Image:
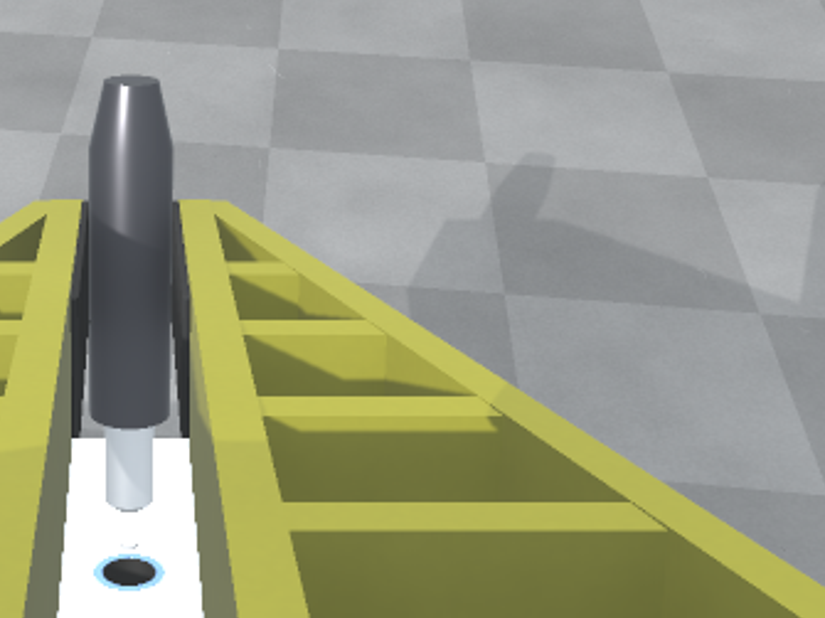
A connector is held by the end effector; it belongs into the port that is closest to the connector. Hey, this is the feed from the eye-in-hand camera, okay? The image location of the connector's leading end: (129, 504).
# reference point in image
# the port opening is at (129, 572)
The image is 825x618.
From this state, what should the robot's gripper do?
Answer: It's lined up and straight, so push it straight in.
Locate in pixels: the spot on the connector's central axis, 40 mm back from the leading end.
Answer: (131, 155)
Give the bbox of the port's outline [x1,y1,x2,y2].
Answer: [102, 558, 156, 586]
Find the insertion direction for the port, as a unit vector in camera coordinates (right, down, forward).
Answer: [0.00, 0.97, 0.24]
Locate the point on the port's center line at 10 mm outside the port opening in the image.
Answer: (129, 490)
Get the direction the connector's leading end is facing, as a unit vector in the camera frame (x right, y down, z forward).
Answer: [-0.01, 0.97, 0.24]
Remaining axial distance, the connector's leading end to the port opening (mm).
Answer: 8.3 mm
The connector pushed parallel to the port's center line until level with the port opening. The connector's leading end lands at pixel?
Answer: (129, 571)
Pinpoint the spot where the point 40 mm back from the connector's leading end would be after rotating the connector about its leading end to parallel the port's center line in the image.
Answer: (129, 155)
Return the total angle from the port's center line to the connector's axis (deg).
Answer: 0.4°
